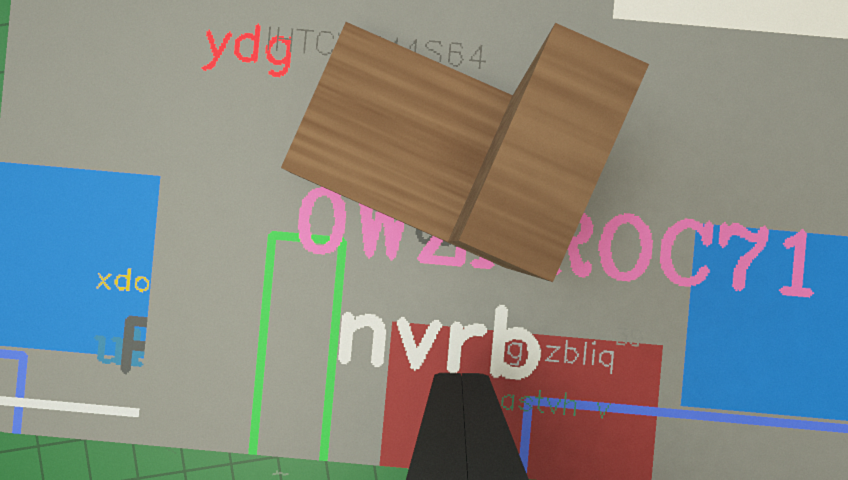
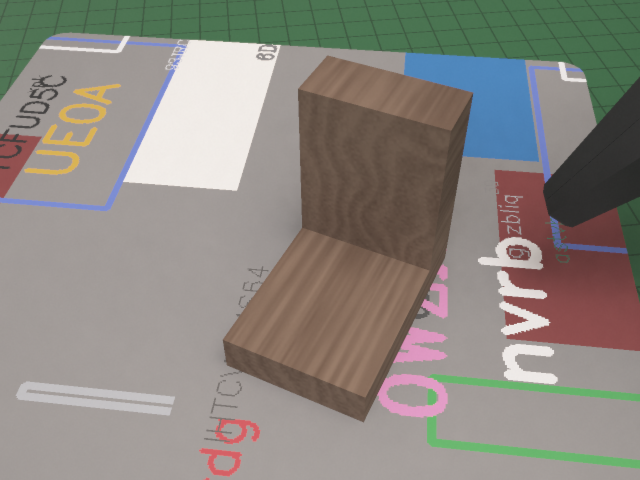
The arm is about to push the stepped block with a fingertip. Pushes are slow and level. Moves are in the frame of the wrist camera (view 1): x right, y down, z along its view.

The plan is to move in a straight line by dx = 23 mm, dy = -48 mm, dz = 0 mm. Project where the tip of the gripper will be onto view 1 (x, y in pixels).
[546, 199]

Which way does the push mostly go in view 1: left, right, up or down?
up

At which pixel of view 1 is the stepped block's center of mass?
[476, 159]

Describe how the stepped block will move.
It slides, and turns counterclockwise by about 25° (seen from above).

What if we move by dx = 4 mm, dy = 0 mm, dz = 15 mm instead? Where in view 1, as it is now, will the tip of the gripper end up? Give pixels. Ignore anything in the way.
[470, 371]

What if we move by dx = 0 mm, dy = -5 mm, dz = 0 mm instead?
[461, 362]
